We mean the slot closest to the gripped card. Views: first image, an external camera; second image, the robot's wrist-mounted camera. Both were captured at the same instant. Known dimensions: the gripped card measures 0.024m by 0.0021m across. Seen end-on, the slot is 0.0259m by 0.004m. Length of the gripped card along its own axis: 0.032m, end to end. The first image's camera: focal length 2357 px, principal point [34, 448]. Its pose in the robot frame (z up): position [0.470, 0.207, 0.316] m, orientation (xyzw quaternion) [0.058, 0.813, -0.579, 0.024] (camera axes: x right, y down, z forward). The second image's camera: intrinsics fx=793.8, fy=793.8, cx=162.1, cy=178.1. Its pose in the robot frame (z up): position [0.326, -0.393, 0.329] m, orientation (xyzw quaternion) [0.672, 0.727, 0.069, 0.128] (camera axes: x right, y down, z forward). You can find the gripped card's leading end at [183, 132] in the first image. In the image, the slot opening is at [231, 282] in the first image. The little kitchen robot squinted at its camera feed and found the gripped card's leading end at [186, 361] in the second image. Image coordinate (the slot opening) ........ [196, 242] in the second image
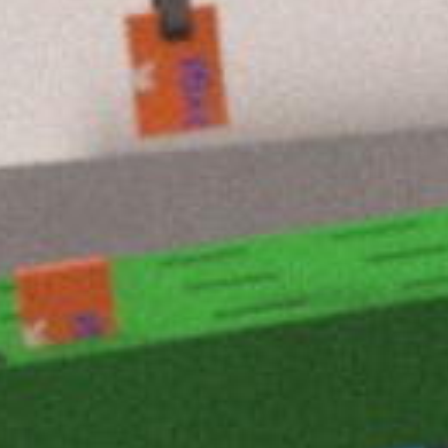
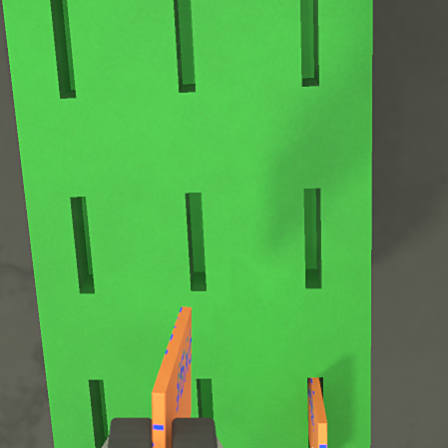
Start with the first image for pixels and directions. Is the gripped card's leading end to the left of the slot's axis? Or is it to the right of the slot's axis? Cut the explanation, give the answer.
left
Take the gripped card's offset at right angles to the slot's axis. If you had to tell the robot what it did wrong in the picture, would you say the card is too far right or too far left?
I'd say it's too far left.
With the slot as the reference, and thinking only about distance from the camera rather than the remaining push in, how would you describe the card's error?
Closer to the camera than the target
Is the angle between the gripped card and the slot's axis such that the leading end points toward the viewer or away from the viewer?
toward
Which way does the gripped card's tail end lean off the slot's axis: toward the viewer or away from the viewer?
away
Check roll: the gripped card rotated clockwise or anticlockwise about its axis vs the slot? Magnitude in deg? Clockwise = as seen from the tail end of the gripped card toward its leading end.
clockwise, 4°
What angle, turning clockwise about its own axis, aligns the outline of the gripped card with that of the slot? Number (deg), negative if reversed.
-4
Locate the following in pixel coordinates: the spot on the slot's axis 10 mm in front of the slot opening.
[228, 245]
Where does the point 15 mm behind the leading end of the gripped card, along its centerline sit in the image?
[177, 74]
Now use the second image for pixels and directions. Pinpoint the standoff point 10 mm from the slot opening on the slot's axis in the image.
[193, 257]
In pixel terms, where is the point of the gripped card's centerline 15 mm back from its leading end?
[174, 402]
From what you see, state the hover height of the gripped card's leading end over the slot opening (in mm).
41.9 mm
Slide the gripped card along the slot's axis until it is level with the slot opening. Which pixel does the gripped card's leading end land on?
[197, 278]
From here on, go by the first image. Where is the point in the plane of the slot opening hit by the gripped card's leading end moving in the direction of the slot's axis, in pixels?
[196, 287]
